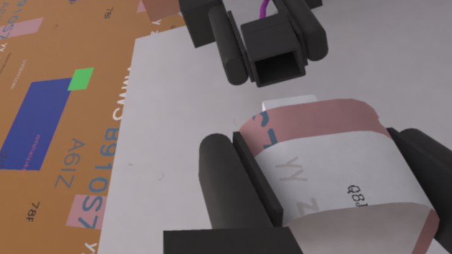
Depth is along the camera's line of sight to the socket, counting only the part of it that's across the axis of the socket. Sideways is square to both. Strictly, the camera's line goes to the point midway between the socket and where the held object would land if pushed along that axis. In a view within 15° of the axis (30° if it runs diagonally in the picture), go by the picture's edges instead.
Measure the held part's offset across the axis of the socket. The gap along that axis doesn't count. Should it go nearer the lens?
No
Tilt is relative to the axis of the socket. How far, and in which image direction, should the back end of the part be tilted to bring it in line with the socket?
3.9° to the left
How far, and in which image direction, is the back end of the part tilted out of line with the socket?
3.9° to the right
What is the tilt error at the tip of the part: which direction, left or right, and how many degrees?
Left, 3.9°
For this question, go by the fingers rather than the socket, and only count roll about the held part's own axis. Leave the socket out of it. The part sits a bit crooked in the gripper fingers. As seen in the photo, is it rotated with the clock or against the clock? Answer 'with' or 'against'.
against
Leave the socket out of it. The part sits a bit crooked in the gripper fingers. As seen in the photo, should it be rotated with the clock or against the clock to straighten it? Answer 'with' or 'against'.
with
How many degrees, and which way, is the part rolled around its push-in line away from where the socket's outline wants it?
12.8° clockwise.
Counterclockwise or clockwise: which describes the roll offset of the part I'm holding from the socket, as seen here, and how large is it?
Clockwise, 12.8°.
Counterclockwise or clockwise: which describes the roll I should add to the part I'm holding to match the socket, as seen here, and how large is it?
Counterclockwise, 12.8°.
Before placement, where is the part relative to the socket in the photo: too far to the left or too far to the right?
It's too far to the left.
